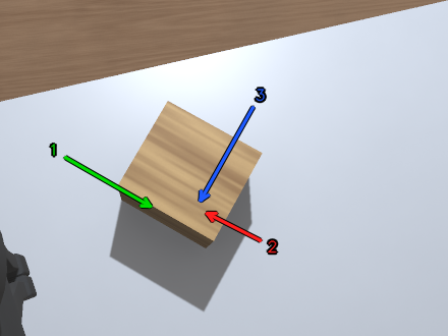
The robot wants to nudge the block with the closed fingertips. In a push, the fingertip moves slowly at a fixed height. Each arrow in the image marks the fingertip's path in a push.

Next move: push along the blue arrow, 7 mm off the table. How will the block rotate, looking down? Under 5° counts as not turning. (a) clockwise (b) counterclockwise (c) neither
a
